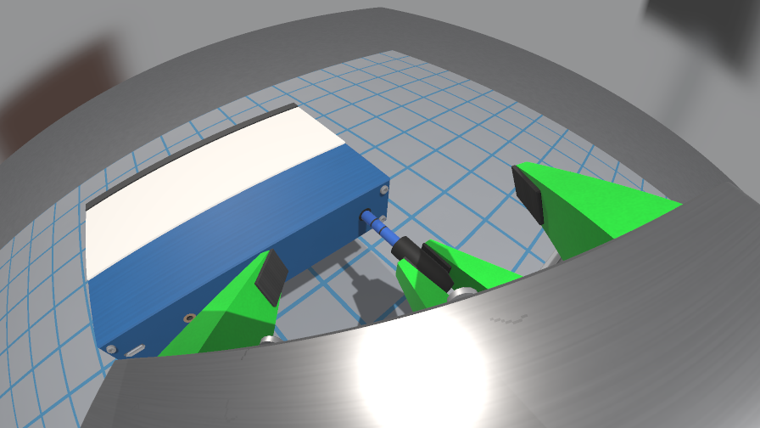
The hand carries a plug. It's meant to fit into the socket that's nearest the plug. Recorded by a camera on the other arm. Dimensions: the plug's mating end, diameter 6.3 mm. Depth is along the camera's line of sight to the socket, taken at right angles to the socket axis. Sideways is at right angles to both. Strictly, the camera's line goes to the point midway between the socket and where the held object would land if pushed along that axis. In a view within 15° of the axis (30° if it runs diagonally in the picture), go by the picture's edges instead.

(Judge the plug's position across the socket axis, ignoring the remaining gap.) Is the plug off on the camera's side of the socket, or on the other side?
the camera's side
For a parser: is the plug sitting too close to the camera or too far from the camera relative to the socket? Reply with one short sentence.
It is too close to the camera.
